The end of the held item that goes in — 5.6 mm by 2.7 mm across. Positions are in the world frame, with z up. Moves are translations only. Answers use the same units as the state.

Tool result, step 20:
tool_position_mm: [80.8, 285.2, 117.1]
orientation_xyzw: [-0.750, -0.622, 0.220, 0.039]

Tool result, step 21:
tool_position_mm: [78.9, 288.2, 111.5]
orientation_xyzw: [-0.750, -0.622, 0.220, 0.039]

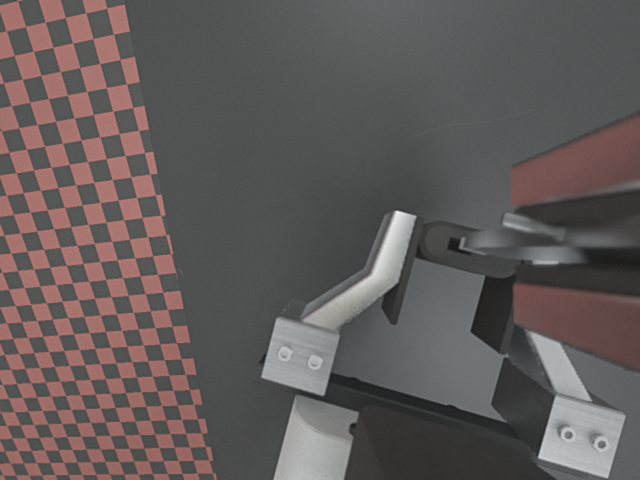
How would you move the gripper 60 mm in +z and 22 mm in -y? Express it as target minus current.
[0.0, -22.0, 60.0]

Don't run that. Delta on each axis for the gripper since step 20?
[-1.9, 3.0, -5.6]

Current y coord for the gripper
288.2
